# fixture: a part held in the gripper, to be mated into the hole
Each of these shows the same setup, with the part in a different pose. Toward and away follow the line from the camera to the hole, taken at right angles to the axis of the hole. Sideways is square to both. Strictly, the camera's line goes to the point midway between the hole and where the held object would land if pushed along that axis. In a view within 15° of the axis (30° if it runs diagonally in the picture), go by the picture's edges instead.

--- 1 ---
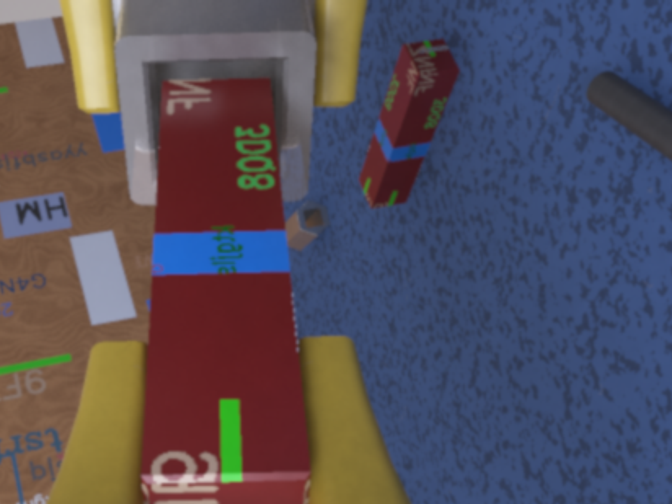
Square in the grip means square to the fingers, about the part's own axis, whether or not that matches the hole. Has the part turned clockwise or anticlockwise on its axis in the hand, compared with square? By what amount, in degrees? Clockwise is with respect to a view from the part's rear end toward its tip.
0.0°
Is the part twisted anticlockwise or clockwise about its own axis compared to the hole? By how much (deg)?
0.0°
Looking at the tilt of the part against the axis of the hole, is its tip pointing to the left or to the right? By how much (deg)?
0.0°
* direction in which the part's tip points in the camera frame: [-0.01, -0.72, 0.69]

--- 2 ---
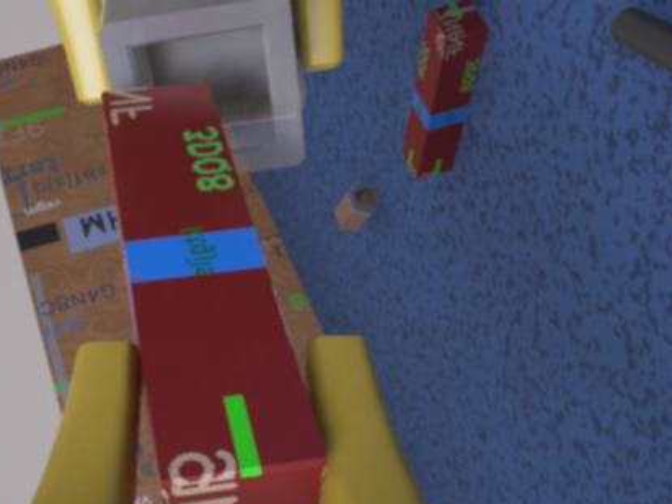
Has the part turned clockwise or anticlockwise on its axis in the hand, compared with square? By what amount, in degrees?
0.0°
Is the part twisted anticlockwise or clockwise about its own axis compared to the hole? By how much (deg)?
clockwise, 7.6°
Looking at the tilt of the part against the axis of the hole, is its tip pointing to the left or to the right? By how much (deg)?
left, 8.5°
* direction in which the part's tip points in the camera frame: [-0.16, -0.70, 0.69]

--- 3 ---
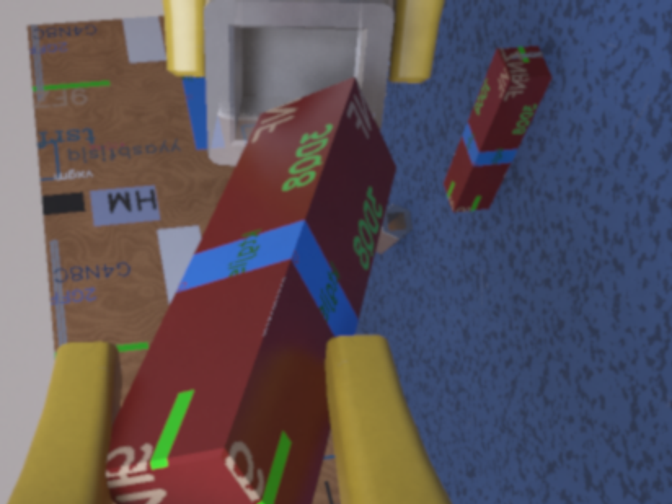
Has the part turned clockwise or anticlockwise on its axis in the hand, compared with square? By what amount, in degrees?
anticlockwise, 28.3°
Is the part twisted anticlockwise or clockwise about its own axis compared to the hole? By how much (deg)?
anticlockwise, 28.6°
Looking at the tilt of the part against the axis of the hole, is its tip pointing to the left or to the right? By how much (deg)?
right, 9.2°
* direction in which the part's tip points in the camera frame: [0.26, -0.68, 0.68]

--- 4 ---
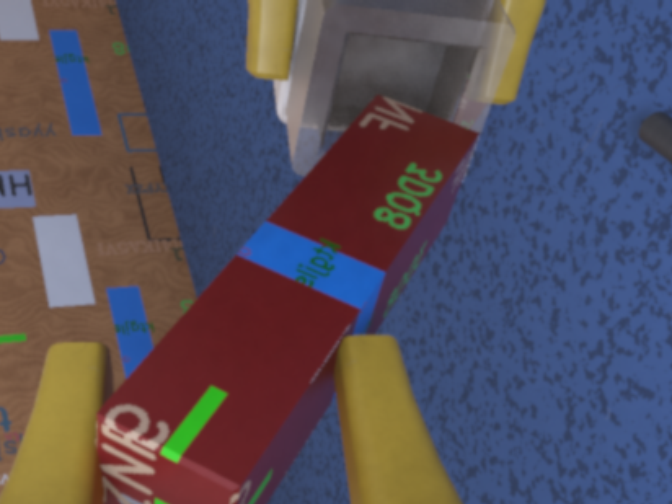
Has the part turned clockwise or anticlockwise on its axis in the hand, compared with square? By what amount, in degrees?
clockwise, 9.0°
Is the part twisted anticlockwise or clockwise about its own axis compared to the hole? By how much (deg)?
anticlockwise, 0.1°
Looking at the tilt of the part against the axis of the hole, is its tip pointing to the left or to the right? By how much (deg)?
right, 26.2°
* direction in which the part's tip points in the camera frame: [0.48, -0.61, 0.63]

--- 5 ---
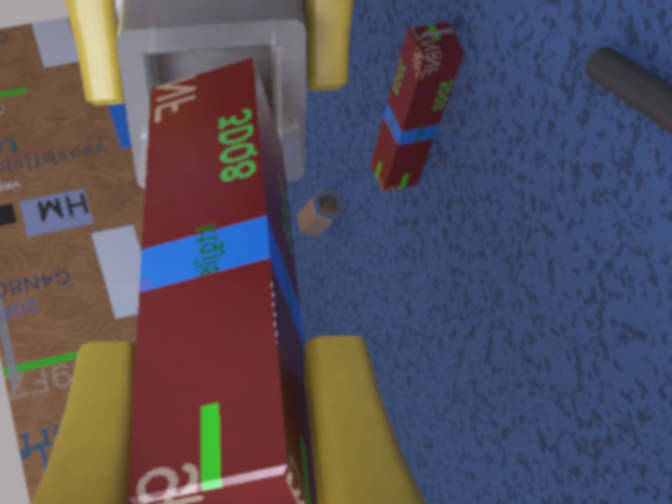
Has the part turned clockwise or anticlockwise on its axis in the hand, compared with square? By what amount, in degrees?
anticlockwise, 17.1°
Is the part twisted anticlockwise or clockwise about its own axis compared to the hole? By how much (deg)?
anticlockwise, 14.7°
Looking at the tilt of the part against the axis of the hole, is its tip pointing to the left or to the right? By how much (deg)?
left, 0.1°
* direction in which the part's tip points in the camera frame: [-0.02, -0.74, 0.67]

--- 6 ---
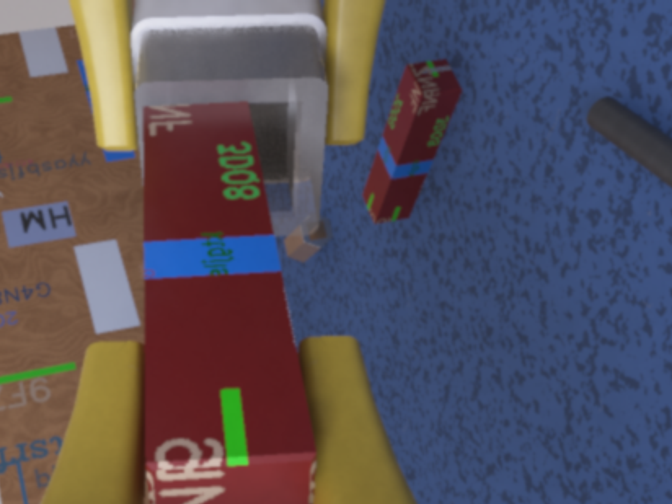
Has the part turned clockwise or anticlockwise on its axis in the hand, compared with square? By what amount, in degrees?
anticlockwise, 0.1°
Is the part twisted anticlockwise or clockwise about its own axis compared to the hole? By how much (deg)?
0.0°
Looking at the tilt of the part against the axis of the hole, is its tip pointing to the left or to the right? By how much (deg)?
left, 2.9°
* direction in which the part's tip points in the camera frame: [-0.06, -0.67, 0.74]

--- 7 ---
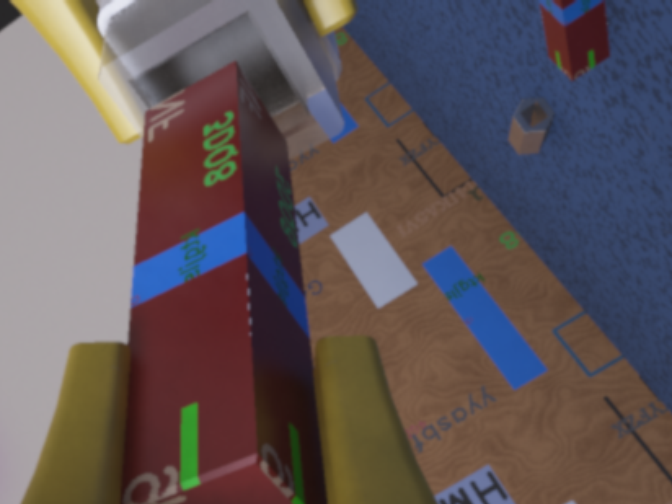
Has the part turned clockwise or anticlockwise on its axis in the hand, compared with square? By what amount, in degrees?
anticlockwise, 29.8°
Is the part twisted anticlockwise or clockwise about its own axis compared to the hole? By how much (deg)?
0.0°
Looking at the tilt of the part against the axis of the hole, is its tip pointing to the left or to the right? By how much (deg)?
left, 0.1°
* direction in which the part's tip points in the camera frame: [-0.01, -0.72, 0.69]

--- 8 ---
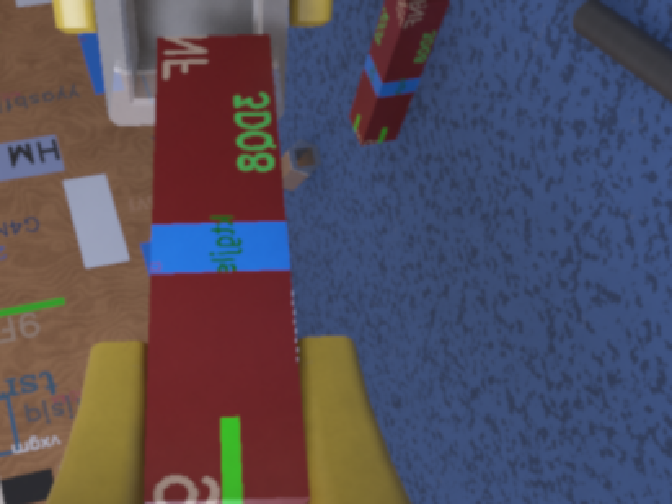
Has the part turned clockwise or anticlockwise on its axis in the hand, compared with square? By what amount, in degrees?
0.0°
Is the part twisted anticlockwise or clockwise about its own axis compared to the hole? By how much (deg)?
0.0°
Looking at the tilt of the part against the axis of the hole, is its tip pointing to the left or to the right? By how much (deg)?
left, 0.2°
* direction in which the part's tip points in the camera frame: [-0.02, -0.82, 0.58]
